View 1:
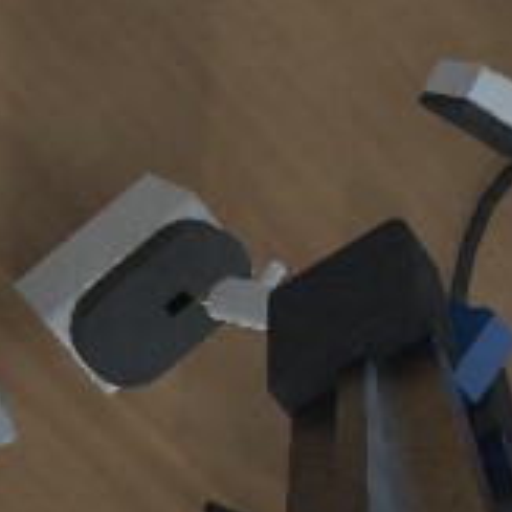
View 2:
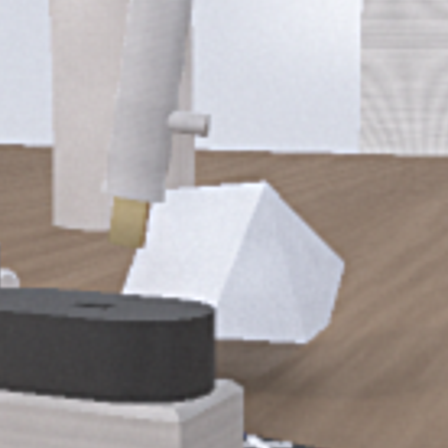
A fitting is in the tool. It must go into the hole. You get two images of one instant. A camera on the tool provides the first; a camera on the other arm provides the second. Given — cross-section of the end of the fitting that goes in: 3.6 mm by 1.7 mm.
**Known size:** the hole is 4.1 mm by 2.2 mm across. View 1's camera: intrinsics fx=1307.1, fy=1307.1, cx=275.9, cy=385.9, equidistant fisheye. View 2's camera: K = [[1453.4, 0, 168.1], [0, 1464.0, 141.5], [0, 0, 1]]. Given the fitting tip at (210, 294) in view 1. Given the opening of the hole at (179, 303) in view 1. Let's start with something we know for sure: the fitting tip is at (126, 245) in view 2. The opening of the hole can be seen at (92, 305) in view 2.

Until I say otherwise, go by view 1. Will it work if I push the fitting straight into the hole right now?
No. Tilt the fitting's tail end 5 degrees left and 6 degrees down in the image, pivoting on its tip. Roll it 9 degrees clockwise, as seen from its tail end. Shift the fitting 2.9 mm left and 2.4 mm down in the image. Then slide it straight in.

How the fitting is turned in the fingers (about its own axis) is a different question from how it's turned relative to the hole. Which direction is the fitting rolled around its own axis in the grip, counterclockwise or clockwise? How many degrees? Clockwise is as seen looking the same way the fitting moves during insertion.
Unclear from this view: somewhere between 1 degree counterclockwise and 34 degrees counterclockwise. I'd look again from closer, or from another side.
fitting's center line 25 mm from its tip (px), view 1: (287, 312)
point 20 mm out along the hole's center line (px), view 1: (222, 333)
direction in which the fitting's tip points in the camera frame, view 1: [-0.45, -0.15, 0.88]
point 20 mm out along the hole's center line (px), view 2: (93, 114)
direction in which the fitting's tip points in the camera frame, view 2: [-0.15, 0.99, 0.08]
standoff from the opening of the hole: 6.5 mm
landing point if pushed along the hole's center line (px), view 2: (125, 307)
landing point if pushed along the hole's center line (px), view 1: (197, 286)
